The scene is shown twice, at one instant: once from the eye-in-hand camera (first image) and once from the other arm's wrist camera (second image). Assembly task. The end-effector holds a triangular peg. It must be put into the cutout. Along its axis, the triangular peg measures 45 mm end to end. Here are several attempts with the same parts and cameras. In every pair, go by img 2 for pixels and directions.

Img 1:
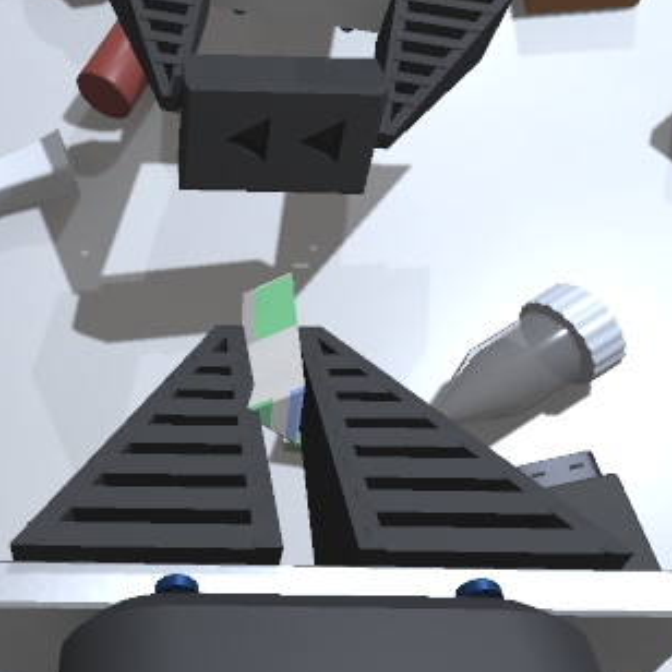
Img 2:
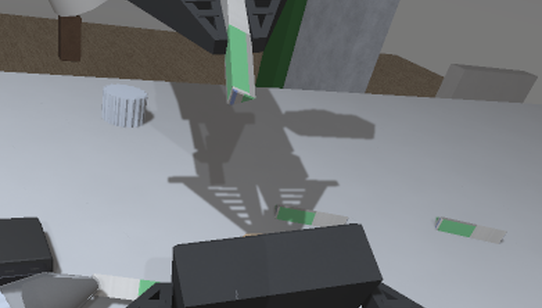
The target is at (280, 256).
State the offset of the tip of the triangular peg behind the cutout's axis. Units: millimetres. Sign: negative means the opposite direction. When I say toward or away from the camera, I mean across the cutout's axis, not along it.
0
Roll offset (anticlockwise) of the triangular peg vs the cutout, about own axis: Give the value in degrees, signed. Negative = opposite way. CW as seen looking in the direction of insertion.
+1
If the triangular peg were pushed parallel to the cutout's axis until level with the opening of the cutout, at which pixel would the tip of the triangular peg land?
(286, 255)

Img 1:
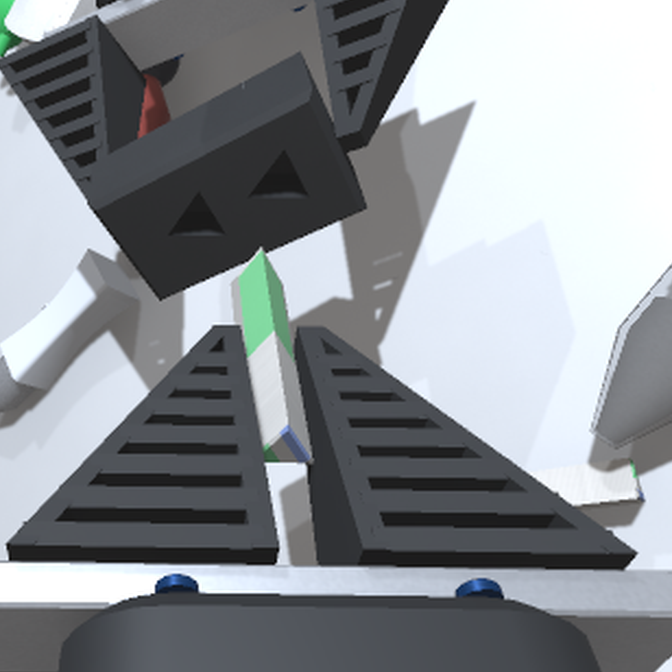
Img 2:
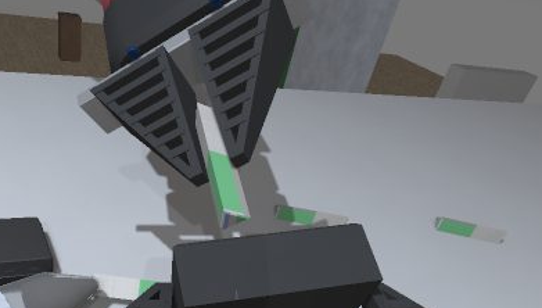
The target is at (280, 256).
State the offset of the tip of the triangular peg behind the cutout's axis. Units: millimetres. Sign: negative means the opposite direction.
+2
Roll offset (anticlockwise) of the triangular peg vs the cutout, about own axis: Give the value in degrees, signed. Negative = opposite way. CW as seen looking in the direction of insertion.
-1
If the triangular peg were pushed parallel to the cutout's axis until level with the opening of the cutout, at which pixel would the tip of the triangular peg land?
(244, 269)

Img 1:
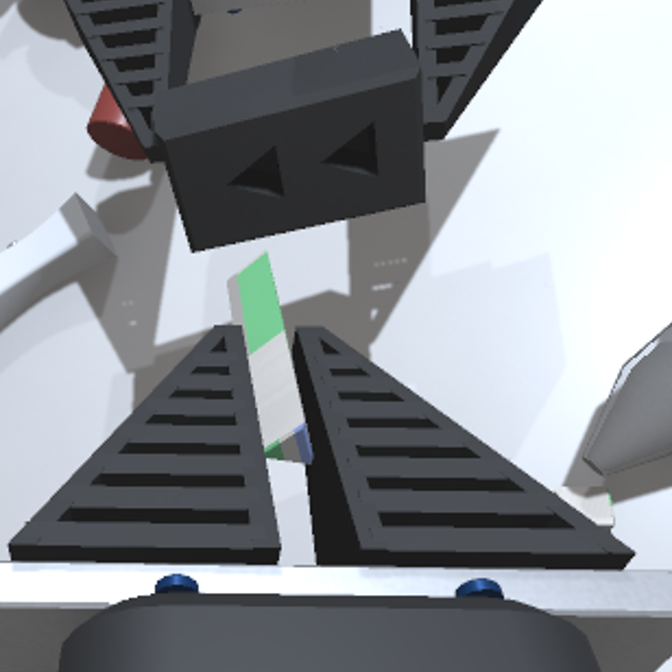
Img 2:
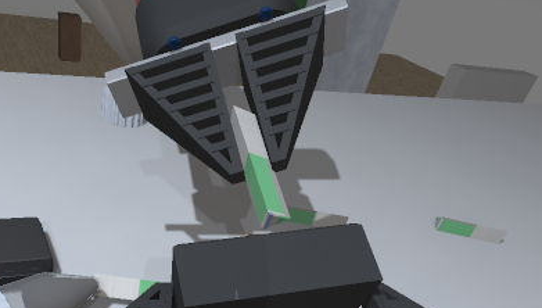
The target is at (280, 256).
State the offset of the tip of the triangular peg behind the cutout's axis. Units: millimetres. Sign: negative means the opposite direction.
+10
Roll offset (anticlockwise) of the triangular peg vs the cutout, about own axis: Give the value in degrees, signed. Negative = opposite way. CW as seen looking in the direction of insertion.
+1
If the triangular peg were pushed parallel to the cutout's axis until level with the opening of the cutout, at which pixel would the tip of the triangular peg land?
(288, 270)

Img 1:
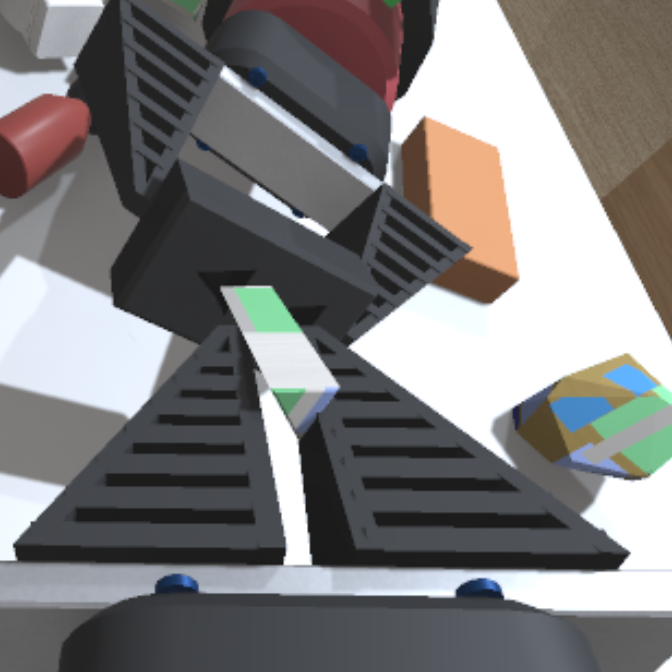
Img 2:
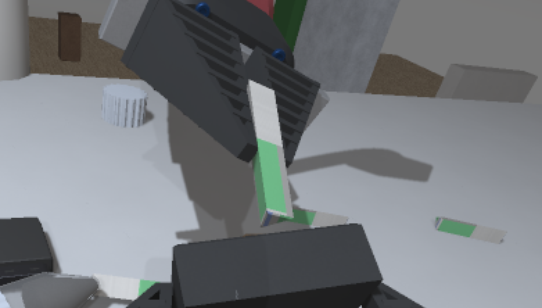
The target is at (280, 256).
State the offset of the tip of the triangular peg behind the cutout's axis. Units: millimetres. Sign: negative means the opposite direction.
-3
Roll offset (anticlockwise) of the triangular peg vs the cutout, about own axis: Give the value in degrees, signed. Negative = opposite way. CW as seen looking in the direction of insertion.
-2
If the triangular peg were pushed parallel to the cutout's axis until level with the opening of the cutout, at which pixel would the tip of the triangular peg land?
(282, 250)

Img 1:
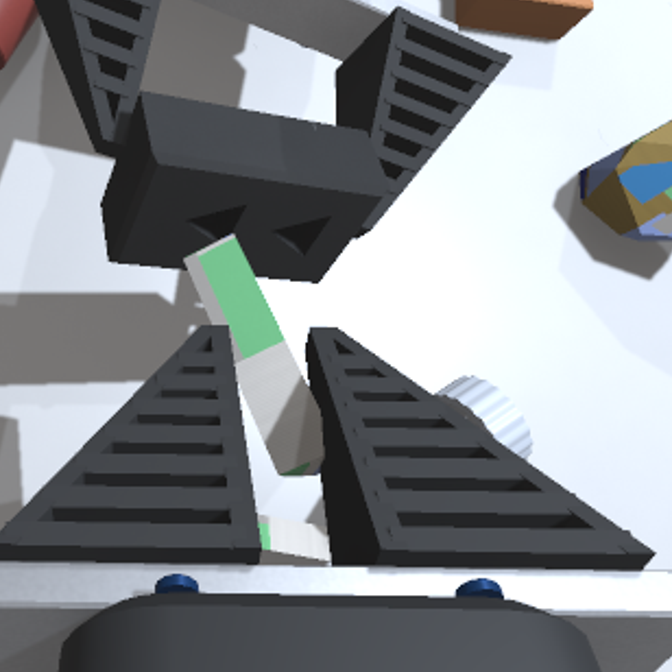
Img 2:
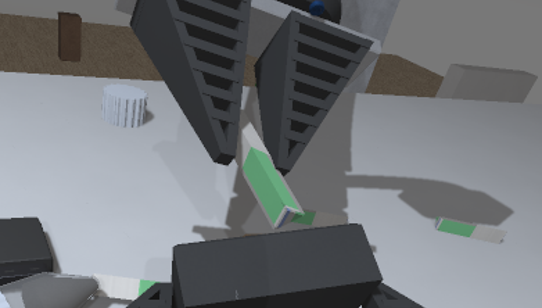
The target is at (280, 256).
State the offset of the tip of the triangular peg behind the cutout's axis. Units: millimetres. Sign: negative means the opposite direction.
-1
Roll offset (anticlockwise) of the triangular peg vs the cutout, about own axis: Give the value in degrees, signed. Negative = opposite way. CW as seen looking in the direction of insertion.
+9
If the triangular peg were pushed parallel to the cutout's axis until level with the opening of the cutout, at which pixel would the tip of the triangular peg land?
(298, 249)
